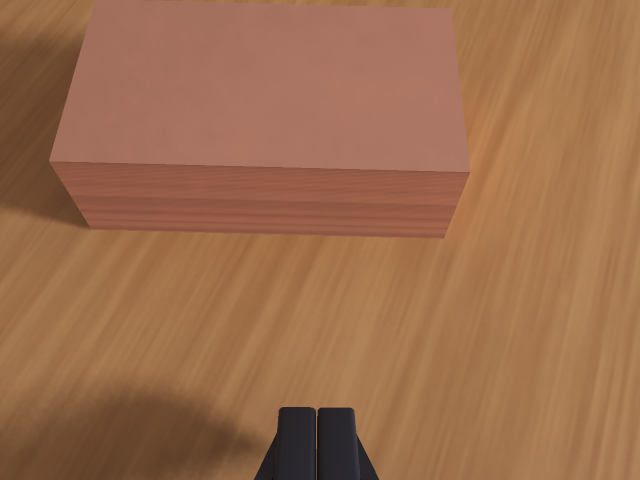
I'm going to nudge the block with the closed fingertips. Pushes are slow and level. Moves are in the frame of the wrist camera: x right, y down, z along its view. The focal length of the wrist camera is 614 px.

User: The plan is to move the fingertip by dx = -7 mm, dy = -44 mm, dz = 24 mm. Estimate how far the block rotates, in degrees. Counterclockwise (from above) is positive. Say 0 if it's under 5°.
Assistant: 0

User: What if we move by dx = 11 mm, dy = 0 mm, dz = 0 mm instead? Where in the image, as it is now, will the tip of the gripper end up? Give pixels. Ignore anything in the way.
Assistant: (386, 433)
